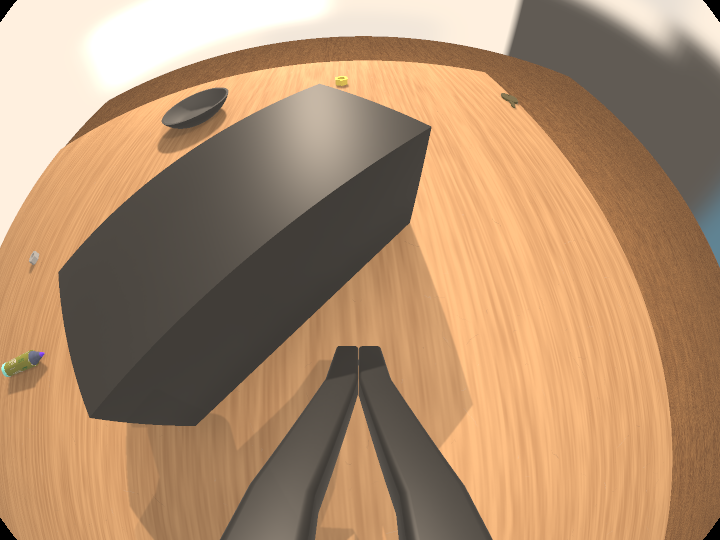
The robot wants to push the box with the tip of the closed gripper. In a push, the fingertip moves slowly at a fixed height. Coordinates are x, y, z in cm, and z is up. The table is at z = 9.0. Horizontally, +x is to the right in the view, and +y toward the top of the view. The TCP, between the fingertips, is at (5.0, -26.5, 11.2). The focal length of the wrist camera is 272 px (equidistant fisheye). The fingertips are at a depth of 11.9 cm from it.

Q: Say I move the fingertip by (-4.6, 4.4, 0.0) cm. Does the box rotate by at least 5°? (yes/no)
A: no

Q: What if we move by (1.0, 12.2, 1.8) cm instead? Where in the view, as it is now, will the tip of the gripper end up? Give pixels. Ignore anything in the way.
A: (374, 149)
